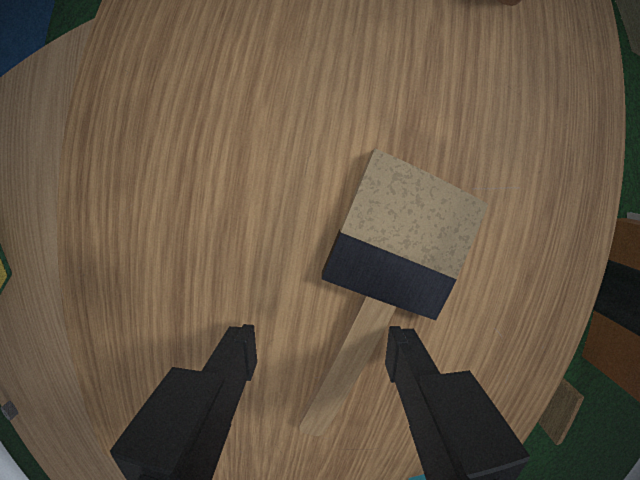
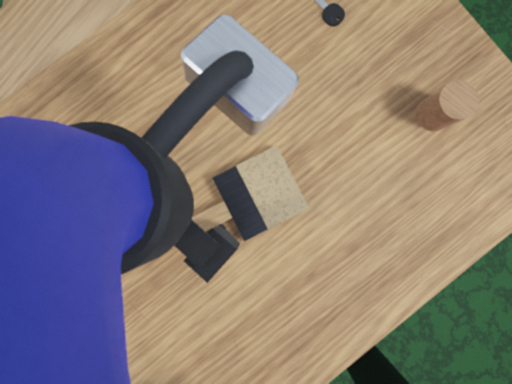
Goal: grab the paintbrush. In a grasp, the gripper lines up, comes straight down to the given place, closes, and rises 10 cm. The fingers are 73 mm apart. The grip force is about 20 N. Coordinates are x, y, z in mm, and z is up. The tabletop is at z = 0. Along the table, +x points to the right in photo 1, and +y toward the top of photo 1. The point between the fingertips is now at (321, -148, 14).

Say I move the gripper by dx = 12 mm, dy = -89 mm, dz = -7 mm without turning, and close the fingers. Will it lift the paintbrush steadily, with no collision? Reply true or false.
false

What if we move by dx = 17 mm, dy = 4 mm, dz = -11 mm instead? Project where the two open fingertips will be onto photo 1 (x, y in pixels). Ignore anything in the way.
(287, 330) and (410, 329)

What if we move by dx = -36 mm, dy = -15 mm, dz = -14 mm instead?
(208, 349) and (322, 356)
